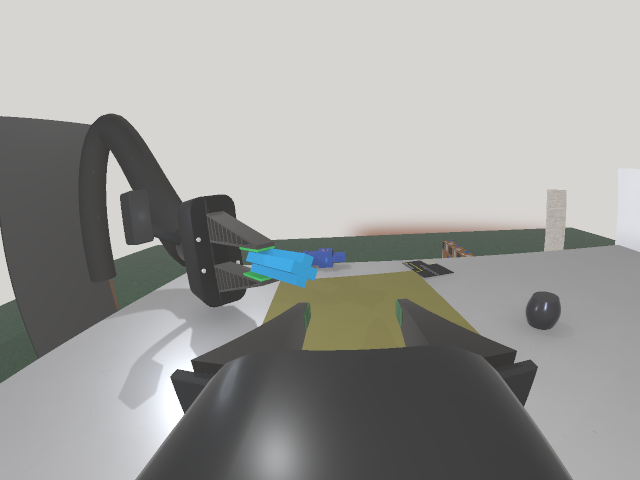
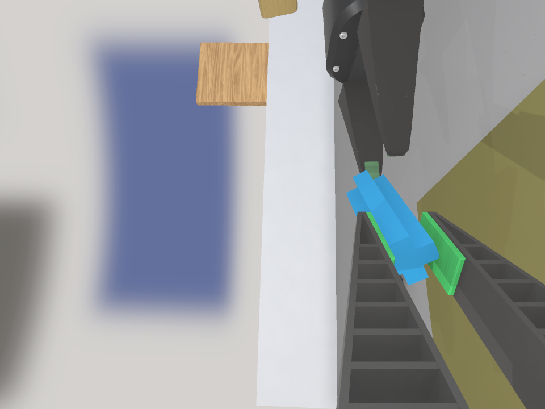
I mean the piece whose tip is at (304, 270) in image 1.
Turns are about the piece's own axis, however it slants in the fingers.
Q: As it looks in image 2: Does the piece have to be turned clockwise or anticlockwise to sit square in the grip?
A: Clockwise
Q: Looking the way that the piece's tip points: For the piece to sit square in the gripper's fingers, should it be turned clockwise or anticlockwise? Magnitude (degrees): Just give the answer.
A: Clockwise, 30°
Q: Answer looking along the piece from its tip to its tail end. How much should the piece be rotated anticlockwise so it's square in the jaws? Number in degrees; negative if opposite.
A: 30
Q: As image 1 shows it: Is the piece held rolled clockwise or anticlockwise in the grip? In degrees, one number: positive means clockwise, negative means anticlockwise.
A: 30
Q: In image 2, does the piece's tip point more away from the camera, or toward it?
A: Away
